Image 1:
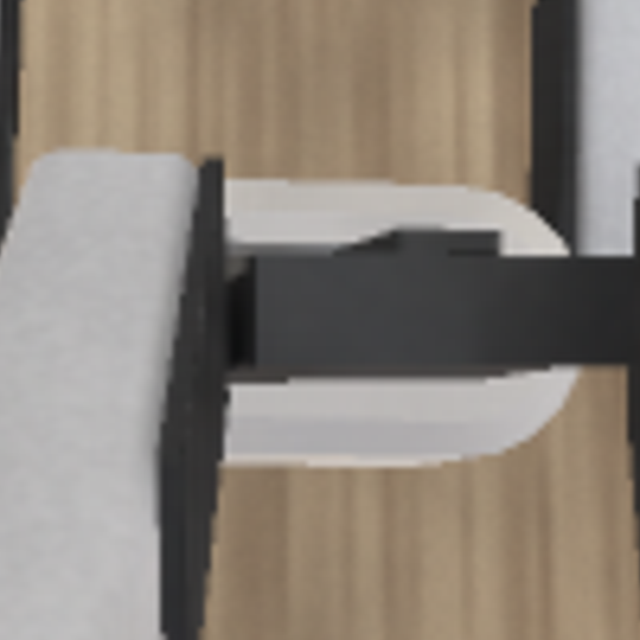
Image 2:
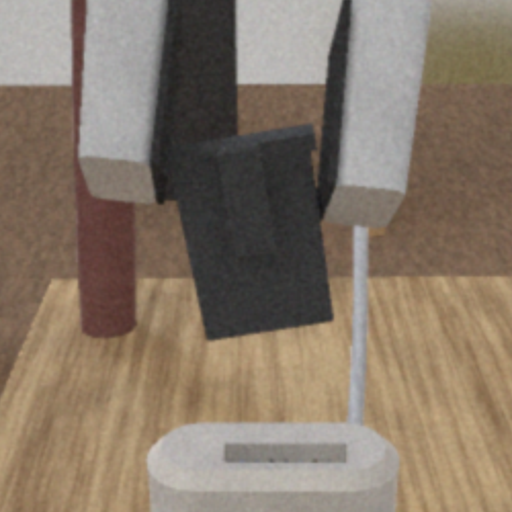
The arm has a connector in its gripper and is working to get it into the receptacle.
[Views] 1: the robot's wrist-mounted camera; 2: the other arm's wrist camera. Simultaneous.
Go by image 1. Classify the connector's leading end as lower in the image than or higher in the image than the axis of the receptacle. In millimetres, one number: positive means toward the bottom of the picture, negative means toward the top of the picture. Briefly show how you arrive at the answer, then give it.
Leading end at [326, 339], receptacle at [267, 283]
Gap along the axis ≈ 17.4 mm
Pushed straight in, it lands at [302, 357]
Its miss has a component of 73.7 px toward the bottom of the picture
Scale that way ≈ 17.06 px/mm
Offset = 73.7 / 17.06 = 4.3 mm
=> 4.3
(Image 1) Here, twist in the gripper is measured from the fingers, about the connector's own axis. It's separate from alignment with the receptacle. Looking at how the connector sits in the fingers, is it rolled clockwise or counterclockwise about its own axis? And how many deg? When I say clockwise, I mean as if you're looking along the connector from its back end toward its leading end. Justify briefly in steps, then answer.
Across its leading end, its midline runs from [325, 297] to [326, 382]
Square in the fingers, that would run from [327, 297] to [325, 382]
So it's rolled about 2° counterclockwise
=> Counterclockwise, 2°
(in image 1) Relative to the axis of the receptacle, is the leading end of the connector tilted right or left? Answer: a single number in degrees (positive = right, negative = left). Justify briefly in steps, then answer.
Leading end at [326, 339]
20 mm back along its center line: [425, 316]
If it were straight, that would be at [360, 314]
The difference has a component of 65.4 px right
At about 21.03 px/mm, that's 65.4 / 21.03 = 3.1 mm
Its back end leans asin(3.1 / 20) = 9° that way, so its leading end points left
=> -9
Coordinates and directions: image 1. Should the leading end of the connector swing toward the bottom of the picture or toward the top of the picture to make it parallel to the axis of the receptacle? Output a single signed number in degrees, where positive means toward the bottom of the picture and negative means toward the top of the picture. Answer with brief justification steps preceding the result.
Leading end at [326, 339]
20 mm back along its center line: [425, 316]
If it were straight, that would be at [360, 314]
The difference has a component of 1.3 px toward the bottom of the picture
At about 21.5 px/mm, that's 1.3 / 21.5 = 0.1 mm
Its back end leans asin(0.1 / 20) = 0° that way
=> 0
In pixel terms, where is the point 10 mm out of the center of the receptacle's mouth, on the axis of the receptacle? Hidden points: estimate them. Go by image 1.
[278, 269]
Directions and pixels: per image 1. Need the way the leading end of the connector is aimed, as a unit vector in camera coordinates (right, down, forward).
[-0.24, 0.25, 0.94]
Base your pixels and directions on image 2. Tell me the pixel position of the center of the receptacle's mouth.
[285, 452]
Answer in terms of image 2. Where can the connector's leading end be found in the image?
[269, 325]
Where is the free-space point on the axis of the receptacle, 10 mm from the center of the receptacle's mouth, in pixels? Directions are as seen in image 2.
[286, 389]
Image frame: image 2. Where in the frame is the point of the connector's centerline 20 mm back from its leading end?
[244, 180]
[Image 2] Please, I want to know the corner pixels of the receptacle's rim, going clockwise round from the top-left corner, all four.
[223, 443], [347, 443], [349, 462], [222, 462]
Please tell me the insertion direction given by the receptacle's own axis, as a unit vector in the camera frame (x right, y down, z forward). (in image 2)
[0.00, 0.87, 0.49]
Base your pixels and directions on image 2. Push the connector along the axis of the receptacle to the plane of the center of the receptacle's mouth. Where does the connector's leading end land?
[270, 435]
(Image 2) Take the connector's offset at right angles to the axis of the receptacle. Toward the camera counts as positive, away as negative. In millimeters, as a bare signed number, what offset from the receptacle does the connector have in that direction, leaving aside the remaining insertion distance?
-4.3
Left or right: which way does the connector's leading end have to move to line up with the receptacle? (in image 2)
Right
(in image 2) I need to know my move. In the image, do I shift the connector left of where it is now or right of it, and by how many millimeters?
Right of it, 2.2 mm
